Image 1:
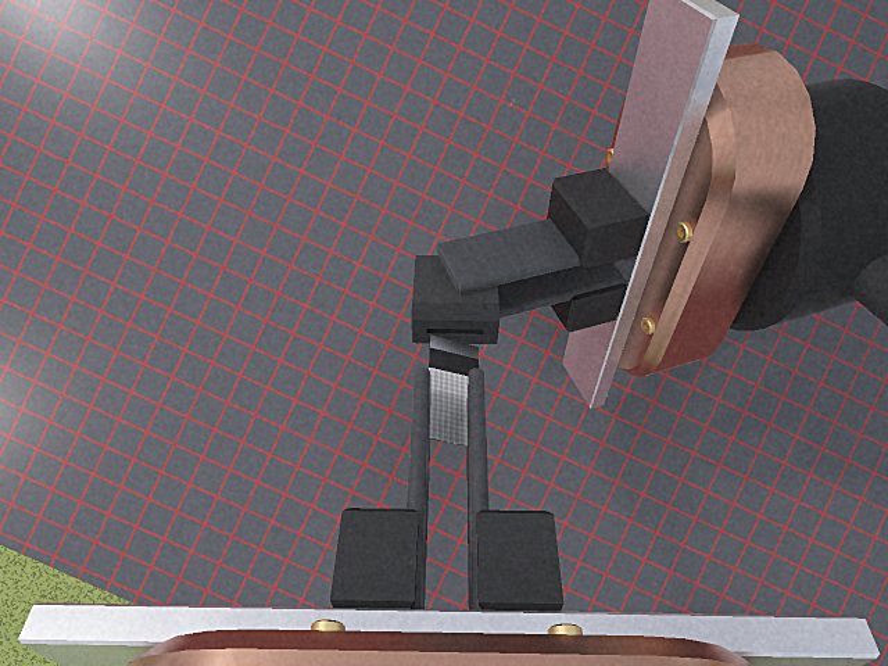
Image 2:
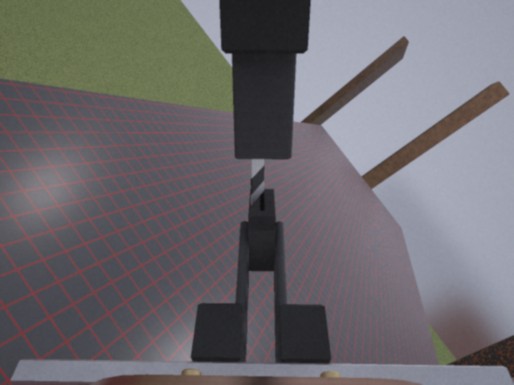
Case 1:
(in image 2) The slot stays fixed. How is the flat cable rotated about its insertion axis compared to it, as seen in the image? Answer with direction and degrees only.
clockwise 19 degrees
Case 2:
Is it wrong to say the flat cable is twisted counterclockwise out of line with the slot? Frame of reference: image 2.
Yes
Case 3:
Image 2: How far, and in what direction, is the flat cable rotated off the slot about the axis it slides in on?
19 degrees clockwise
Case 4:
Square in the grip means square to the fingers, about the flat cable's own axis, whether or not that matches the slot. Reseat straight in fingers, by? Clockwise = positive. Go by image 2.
-20°
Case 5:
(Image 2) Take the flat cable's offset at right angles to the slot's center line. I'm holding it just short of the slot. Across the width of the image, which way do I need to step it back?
To the right.
